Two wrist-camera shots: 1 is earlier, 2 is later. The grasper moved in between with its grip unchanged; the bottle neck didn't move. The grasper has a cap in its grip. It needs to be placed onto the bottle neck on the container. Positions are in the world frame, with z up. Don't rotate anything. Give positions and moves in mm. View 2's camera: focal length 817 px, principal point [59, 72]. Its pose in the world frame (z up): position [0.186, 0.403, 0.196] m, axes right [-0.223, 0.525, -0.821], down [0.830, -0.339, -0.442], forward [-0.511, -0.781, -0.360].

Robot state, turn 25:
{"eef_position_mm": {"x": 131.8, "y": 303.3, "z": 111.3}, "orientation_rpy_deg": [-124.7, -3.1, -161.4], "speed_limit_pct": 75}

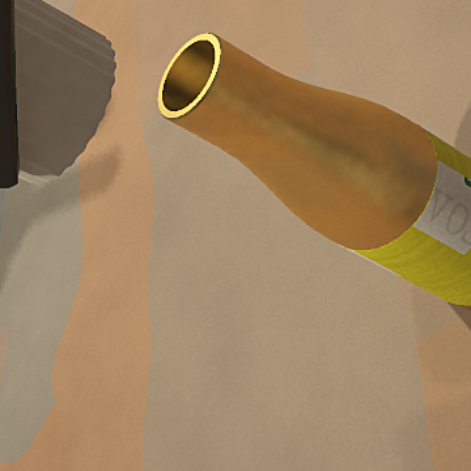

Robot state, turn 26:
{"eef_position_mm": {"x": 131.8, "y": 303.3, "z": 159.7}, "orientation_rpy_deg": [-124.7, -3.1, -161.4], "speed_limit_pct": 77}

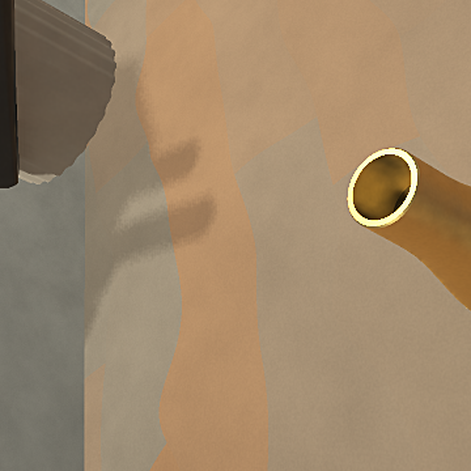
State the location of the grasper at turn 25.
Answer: {"x": 131.8, "y": 303.3, "z": 111.3}
